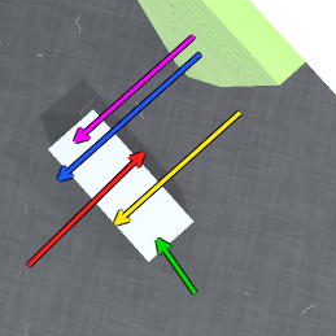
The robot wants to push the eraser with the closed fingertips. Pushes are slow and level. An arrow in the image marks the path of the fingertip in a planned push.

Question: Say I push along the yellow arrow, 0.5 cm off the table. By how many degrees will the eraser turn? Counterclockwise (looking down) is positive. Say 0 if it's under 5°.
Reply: -49
